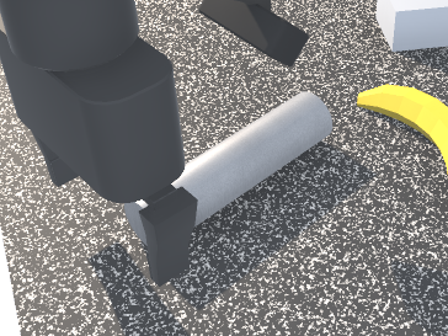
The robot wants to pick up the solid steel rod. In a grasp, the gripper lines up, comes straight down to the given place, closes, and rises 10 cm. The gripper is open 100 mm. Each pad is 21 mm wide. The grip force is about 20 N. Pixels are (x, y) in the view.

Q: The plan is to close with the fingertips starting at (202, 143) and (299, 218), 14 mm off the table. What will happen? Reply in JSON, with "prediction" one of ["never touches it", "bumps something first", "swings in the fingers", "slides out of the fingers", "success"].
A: {"prediction": "success"}
